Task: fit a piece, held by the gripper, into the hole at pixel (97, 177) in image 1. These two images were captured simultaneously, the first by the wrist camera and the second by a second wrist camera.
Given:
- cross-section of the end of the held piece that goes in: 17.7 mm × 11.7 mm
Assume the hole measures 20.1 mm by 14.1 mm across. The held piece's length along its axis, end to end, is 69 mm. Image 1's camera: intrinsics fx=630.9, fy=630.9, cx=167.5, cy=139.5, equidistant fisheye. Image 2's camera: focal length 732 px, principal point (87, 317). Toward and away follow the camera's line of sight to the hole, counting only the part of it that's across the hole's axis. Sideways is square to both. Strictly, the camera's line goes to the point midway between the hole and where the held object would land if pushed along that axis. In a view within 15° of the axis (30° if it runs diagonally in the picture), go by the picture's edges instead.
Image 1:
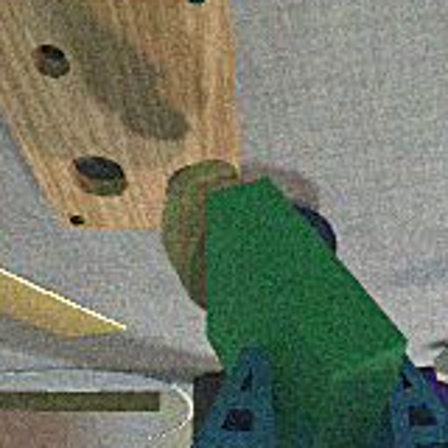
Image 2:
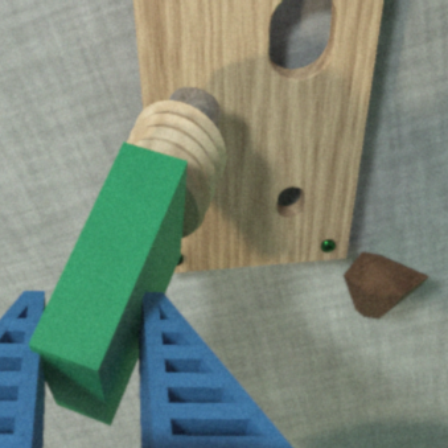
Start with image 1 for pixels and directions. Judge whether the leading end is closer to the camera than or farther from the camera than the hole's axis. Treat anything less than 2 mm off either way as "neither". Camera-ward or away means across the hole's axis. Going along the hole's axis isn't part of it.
closer
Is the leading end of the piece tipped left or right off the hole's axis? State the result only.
left
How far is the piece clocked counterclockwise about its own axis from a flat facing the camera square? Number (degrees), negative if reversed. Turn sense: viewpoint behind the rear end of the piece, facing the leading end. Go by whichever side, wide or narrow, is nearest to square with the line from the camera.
-25
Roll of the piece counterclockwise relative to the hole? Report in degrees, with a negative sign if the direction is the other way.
-8
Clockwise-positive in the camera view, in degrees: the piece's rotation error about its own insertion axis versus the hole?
8°
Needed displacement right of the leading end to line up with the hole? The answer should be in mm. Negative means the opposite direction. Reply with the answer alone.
-22.4
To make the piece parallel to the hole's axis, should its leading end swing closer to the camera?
yes
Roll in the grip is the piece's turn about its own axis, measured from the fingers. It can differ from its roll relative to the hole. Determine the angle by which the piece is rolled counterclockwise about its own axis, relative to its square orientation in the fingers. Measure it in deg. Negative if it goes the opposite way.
+5
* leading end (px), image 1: (188, 195)
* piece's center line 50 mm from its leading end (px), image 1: (293, 351)
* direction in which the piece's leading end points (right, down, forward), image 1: [-0.34, -0.49, 0.80]
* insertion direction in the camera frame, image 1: [0.03, -0.82, 0.57]
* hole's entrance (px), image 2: (302, 36)
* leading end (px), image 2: (195, 112)
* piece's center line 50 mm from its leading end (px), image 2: (110, 306)
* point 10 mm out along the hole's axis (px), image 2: (311, 57)
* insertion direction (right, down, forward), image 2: [0.02, -0.71, 0.71]
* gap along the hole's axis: 11.1 mm
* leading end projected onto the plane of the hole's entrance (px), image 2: (191, 88)
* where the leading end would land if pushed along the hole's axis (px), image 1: (189, 154)
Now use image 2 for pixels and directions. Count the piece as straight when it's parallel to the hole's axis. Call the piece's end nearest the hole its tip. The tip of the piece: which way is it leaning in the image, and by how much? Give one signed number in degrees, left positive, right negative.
-29°
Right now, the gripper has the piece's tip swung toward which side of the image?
Right
